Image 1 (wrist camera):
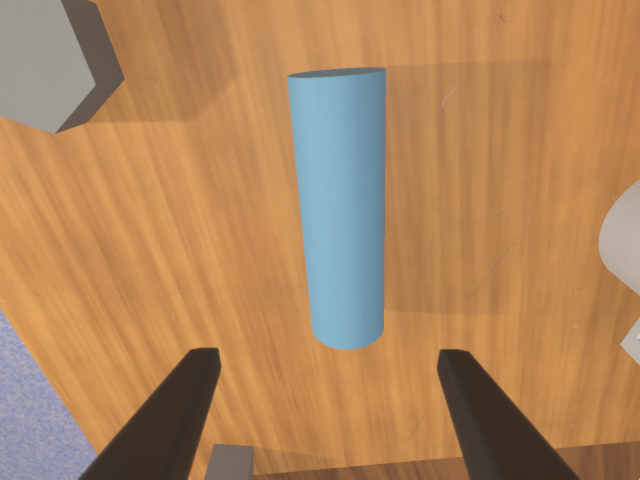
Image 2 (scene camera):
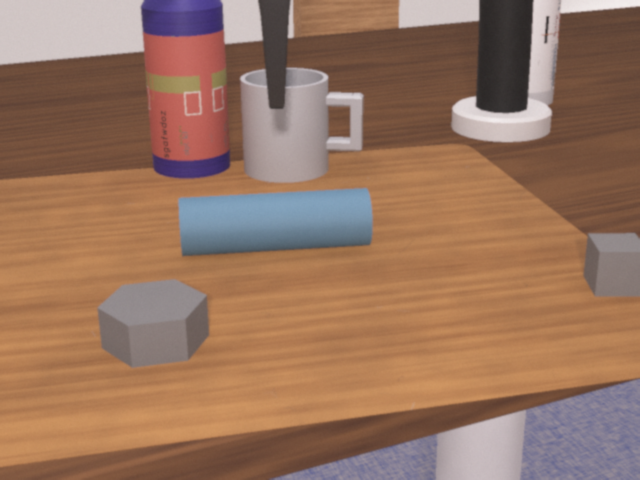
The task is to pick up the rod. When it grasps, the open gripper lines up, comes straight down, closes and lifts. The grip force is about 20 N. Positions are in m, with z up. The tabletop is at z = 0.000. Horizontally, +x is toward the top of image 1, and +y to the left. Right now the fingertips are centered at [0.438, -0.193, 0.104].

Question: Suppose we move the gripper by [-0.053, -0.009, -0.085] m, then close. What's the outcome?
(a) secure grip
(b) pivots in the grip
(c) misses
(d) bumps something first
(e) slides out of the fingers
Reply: a

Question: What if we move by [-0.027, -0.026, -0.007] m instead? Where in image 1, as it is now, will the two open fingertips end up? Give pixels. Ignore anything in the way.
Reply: [320, 408] and [506, 410]

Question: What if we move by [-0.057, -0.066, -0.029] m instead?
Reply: [423, 417] and [571, 418]
